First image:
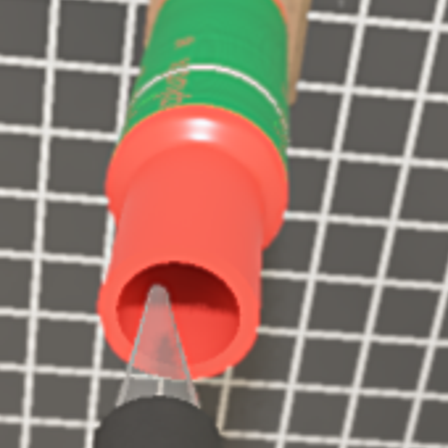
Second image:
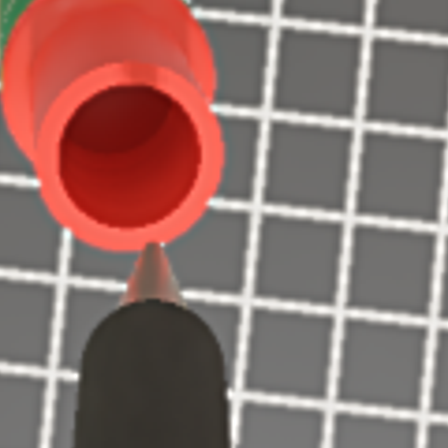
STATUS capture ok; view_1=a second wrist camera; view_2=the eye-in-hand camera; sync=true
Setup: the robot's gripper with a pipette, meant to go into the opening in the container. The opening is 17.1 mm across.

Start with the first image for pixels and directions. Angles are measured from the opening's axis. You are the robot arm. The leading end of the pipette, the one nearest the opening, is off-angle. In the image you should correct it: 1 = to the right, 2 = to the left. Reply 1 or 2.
1
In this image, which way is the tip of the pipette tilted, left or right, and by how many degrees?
Left, 6 degrees
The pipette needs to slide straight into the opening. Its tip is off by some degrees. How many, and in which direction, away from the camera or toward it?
2 degrees, away from the camera.
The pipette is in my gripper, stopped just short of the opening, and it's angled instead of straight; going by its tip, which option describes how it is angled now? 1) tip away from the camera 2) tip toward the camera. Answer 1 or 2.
1
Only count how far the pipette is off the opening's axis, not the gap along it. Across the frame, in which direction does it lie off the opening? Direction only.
left
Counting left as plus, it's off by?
3.1 mm
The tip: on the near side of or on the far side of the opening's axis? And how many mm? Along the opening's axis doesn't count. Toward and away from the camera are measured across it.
8.0 mm to the near side
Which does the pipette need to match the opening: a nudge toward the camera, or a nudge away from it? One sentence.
It needs a nudge away from the camera.
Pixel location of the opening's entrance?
(178, 314)
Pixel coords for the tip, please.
(158, 293)
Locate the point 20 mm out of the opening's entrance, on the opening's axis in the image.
(163, 408)
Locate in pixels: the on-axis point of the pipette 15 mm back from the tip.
(157, 362)
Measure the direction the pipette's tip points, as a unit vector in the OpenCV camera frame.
[0.00, -0.41, 0.91]
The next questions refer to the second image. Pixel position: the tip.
(152, 249)
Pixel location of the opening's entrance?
(129, 156)
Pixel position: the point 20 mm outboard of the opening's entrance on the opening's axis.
(145, 213)
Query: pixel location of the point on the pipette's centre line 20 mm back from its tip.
(152, 325)
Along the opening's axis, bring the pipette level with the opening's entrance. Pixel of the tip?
(146, 226)
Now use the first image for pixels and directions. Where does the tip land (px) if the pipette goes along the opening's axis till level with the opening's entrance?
(163, 261)
